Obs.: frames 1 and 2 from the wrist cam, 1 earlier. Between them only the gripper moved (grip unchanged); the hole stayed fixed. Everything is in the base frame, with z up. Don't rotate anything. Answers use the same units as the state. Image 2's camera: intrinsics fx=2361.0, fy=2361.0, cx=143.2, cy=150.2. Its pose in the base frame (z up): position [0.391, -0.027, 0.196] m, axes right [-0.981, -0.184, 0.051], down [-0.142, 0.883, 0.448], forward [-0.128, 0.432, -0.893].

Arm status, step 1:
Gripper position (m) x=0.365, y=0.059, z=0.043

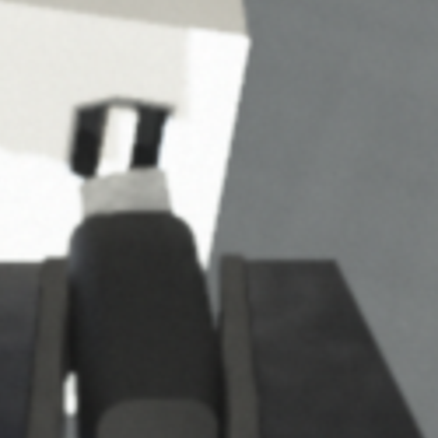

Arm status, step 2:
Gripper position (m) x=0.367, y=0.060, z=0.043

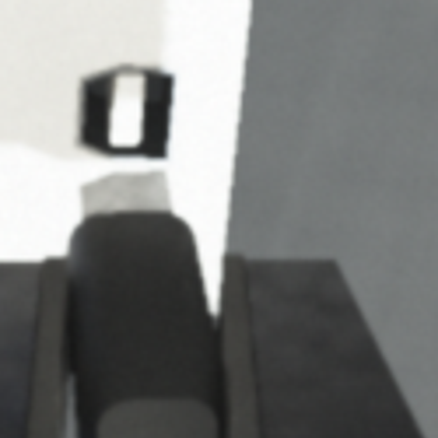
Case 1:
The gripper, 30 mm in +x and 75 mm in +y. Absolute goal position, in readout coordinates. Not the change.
x=0.397, y=0.135, z=0.043
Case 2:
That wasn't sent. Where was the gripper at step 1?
x=0.365, y=0.059, z=0.043
